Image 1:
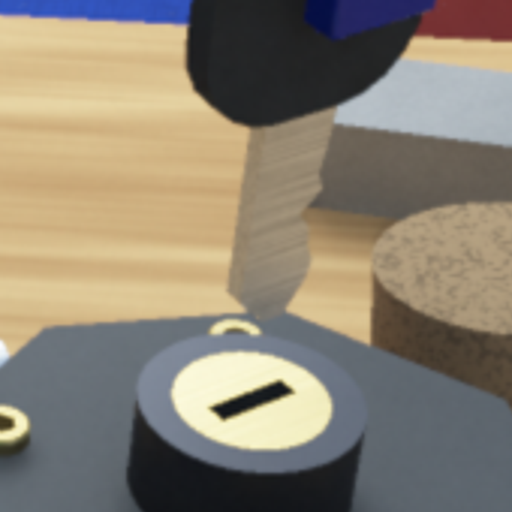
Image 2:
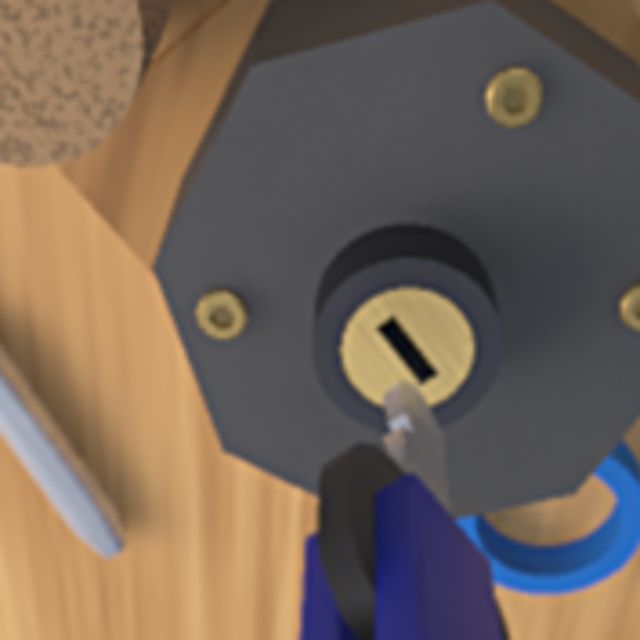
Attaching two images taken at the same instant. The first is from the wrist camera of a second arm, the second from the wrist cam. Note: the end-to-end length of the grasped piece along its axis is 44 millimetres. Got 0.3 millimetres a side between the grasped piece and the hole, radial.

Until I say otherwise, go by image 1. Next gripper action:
It's lined up and straight, so slide it straight in.
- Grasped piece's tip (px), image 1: (264, 313)
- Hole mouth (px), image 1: (252, 400)
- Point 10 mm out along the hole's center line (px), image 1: (265, 306)
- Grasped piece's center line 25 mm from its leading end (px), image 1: (303, 59)
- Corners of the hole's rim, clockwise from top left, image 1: (205, 407), (280, 378), (297, 393), (223, 422)
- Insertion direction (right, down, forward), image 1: [-0.09, 0.83, 0.55]
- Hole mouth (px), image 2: (407, 351)
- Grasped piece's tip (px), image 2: (410, 394)
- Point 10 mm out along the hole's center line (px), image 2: (410, 397)
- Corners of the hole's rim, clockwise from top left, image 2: (374, 327), (393, 314), (439, 373), (421, 385)
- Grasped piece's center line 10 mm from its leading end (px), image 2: (414, 447)
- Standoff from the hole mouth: 9 mm
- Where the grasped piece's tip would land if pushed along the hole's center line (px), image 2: (407, 351)
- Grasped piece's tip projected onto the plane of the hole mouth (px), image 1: (251, 400)
